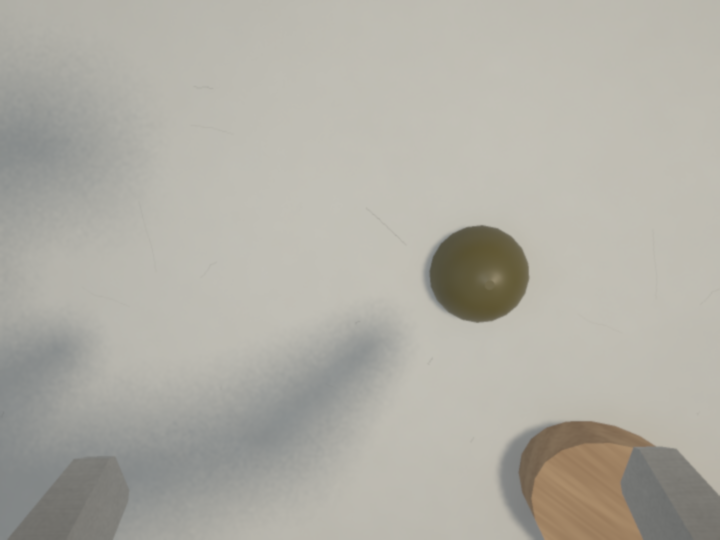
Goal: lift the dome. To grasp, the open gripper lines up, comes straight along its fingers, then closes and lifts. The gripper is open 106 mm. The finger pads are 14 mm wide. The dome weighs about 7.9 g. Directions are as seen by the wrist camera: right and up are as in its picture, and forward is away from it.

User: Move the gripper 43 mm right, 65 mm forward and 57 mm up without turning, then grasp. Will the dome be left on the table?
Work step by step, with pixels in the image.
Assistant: Open fingertips: (337, 229) and (654, 222)
Their height above the table: 19 mm
Way in: clear.
Between the pads: nothing. They close 4 mm to the side of it.
Answer: Yes.

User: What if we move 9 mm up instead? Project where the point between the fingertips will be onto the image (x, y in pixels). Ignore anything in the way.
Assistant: (374, 428)

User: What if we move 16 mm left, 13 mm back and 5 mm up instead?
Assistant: (289, 466)

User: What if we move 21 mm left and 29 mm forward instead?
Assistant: (292, 427)
